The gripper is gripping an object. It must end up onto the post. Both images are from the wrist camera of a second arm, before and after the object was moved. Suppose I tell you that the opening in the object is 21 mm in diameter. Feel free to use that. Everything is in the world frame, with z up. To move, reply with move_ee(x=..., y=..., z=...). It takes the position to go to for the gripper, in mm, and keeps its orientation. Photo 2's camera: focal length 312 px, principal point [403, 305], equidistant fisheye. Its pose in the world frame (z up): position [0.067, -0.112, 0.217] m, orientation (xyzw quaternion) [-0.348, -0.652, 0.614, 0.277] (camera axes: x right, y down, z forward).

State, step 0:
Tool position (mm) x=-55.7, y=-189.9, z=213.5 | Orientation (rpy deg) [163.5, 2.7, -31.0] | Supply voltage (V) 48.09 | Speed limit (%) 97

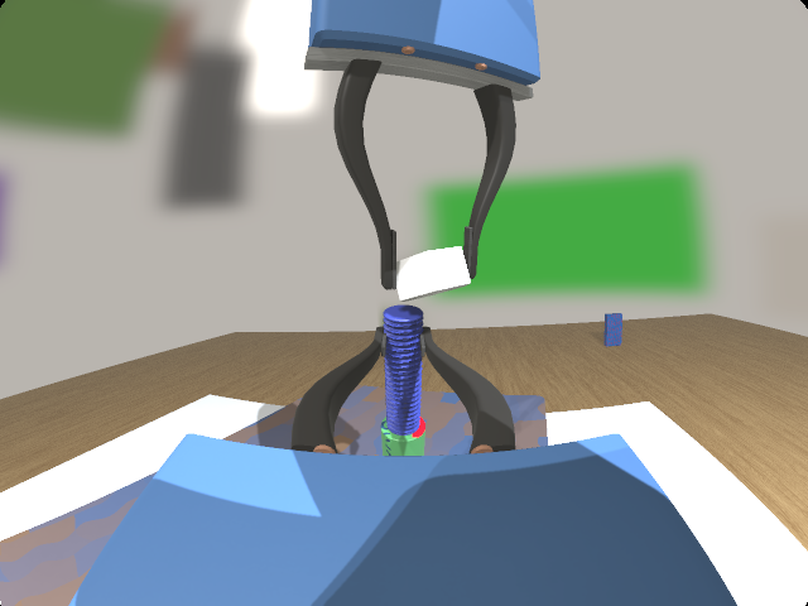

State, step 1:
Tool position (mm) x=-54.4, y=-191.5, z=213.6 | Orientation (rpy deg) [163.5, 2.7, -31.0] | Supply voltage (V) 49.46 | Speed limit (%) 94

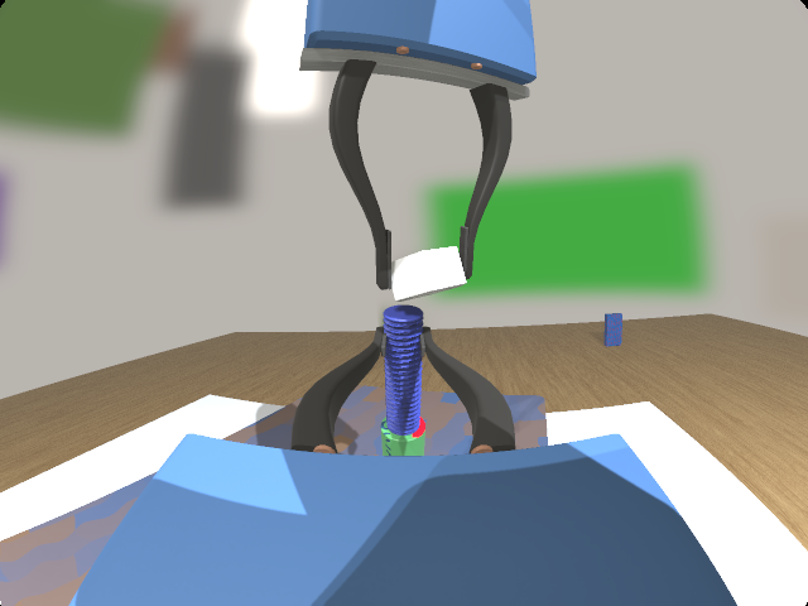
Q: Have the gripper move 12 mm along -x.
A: move_ee(x=-66.4, y=-191.5, z=213.6)
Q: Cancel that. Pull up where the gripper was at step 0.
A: x=-55.7, y=-189.9, z=213.5
